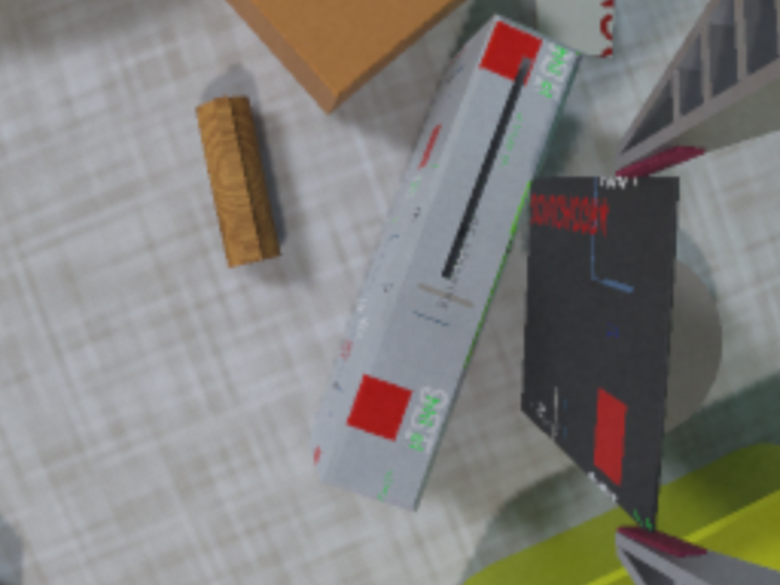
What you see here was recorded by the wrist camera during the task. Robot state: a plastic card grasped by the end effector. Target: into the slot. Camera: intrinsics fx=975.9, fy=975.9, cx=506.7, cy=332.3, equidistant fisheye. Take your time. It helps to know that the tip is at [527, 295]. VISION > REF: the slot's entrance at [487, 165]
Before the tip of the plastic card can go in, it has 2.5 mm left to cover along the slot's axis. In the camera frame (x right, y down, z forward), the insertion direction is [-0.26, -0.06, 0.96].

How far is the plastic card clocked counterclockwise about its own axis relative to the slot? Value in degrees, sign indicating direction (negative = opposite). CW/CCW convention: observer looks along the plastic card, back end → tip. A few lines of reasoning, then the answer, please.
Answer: Across its tip, its midline runs from [522, 404] to [532, 183]
Matched to the slot, that would run from [487, 398] to [568, 191]
So it's rolled about 19° counterclockwise
So: 19

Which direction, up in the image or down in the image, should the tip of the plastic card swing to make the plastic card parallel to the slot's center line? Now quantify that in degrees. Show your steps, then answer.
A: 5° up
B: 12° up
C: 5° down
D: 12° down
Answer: Tip at [527, 295]
50 mm back along its center line: [593, 326]
If it were straight, that would be at [604, 302]
The difference has a component of 24.2 px down in the image
At about 5.52 px/mm, that's 24.2 / 5.52 = 4.4 mm
Its back end leans asin(4.4 / 50) = 5° that way, so its tip points up in the image
So: C

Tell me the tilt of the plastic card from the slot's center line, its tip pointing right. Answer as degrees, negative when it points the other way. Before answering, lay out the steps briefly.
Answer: Tip at [527, 295]
50 mm back along its center line: [593, 326]
If it were straight, that would be at [604, 302]
The difference has a component of 10.5 px left
At about 5.18 px/mm, that's 10.5 / 5.18 = 2.0 mm
Its back end leans asin(2.0 / 50) = 2° that way, so its tip points right
So: 2

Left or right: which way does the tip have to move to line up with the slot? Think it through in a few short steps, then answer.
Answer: Tip at [527, 295], slot at [487, 165]
Gap along the axis ≈ 2.5 mm
Pushed straight in, it lands at [524, 295]
Its miss has a component of 37.4 px right
Scale that way ≈ 4.19 px/mm
Offset = 37.4 / 4.19 = 8.9 mm
So: left

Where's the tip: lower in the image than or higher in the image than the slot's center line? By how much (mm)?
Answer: 29.9 mm lower

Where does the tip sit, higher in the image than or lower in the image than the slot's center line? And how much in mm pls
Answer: 29.9 mm lower

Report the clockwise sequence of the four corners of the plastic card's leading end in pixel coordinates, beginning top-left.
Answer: [530, 183], [534, 183], [524, 404], [521, 404]

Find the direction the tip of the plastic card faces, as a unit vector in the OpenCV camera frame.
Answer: [-0.22, -0.15, 0.96]

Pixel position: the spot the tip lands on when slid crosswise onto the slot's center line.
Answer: [490, 164]
